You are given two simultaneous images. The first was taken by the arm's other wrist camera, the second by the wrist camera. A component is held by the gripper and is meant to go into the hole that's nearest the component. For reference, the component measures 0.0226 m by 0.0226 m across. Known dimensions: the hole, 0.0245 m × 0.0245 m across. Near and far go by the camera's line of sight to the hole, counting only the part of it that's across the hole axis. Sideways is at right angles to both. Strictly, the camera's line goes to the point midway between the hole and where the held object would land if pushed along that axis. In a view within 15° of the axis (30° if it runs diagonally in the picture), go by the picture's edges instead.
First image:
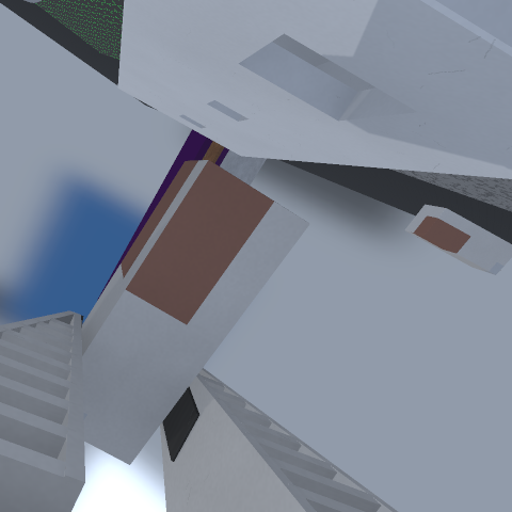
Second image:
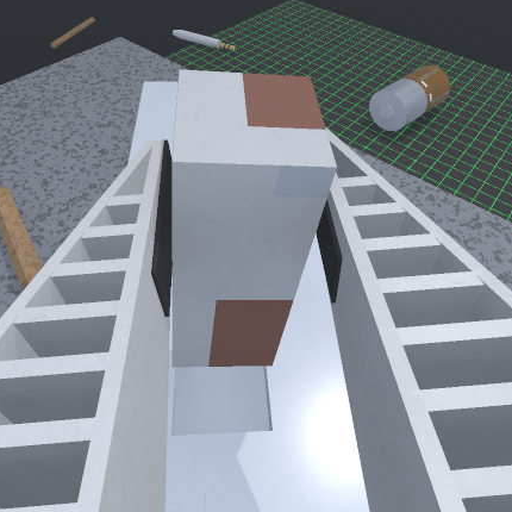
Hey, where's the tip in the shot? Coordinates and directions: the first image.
[240, 188]
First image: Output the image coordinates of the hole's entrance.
[315, 84]
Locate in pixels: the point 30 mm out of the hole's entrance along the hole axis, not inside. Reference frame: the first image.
[223, 230]
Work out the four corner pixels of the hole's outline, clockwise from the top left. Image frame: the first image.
[238, 63], [284, 33], [418, 112], [338, 120]
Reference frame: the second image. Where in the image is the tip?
[221, 319]
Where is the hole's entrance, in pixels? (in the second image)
[221, 381]
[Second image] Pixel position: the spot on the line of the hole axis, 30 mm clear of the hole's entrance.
[222, 319]
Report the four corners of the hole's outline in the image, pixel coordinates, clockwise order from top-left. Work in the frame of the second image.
[176, 339], [263, 336], [272, 430], [171, 435]
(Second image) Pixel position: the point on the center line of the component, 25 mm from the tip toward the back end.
[229, 259]
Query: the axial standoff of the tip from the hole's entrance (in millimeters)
21
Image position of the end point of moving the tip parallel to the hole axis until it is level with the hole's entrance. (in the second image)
[220, 362]
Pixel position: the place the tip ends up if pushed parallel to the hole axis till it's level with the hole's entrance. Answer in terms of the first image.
[303, 88]
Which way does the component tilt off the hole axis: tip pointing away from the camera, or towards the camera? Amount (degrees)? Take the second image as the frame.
3° away
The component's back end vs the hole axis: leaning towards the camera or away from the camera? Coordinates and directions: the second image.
Towards
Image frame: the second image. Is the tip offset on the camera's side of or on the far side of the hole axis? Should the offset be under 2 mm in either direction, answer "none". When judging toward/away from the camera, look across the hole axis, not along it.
Far side
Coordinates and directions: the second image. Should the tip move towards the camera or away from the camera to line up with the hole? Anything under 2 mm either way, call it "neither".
Towards
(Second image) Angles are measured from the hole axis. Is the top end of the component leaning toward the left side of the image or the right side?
Right side
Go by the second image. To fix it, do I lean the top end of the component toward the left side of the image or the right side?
Left side
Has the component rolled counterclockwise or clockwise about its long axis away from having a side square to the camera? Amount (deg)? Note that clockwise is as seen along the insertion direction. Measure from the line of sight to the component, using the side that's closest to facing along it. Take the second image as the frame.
9° counterclockwise
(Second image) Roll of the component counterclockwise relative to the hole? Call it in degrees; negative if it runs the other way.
0
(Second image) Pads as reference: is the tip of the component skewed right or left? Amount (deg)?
9° left
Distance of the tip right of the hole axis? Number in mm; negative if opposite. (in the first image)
-2
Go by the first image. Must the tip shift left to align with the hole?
No
